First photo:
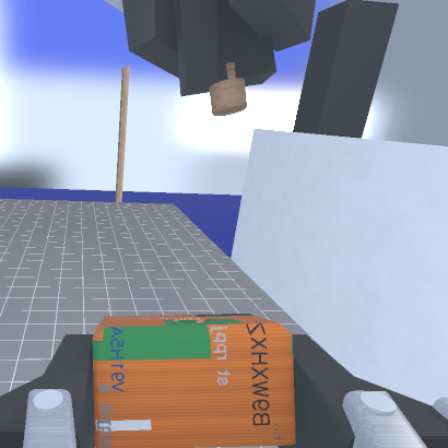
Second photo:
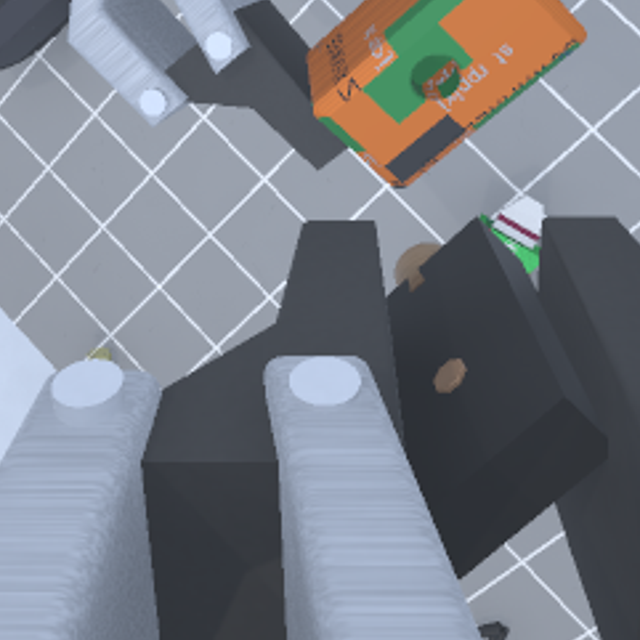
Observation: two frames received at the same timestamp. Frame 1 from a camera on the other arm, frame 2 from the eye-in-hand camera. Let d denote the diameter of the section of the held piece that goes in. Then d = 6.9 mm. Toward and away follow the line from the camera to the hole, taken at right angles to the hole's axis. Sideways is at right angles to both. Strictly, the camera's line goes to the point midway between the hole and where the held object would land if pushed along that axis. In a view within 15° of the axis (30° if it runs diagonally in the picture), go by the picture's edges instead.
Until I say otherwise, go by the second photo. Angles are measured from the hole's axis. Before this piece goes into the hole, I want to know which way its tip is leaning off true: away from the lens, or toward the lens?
Away from the lens
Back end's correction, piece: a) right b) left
b
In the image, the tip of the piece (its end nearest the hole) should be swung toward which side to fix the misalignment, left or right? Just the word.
right
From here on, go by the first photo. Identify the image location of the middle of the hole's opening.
[191, 320]
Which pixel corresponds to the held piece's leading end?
[229, 111]
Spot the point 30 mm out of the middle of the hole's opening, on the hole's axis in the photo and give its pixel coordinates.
[187, 181]
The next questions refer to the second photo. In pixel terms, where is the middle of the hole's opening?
[437, 79]
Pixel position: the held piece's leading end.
[425, 271]
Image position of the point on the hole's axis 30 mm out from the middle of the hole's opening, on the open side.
[482, 185]
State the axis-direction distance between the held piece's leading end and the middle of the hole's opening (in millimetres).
43.2
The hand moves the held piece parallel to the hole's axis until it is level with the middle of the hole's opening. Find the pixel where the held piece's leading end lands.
[377, 94]
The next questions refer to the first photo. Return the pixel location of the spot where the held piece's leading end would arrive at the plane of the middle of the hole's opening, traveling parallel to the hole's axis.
[235, 322]
